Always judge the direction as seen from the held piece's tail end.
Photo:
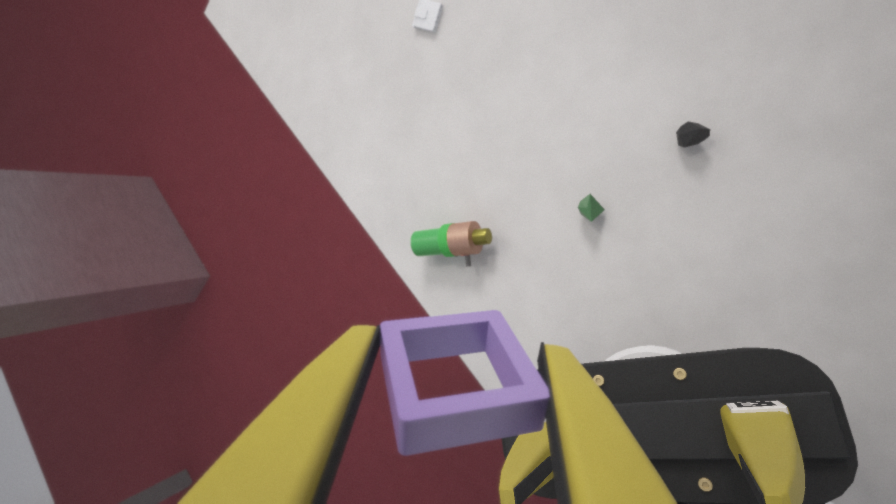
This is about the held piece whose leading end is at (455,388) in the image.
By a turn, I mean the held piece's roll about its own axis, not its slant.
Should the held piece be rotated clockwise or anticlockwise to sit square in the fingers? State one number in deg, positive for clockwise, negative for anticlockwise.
+19
